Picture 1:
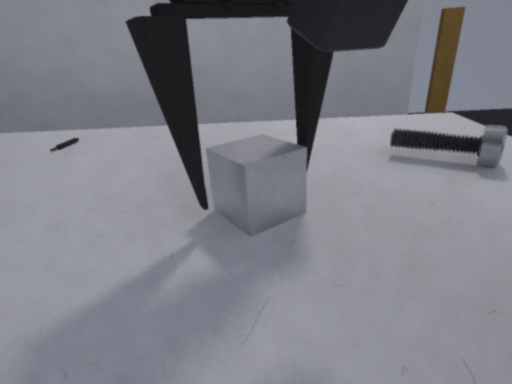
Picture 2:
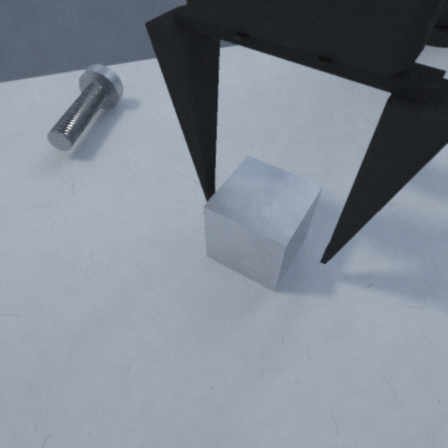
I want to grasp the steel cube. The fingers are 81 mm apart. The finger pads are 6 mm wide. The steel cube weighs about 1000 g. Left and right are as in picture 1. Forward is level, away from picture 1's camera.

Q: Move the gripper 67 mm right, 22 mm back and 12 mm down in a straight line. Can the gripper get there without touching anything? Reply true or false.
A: false
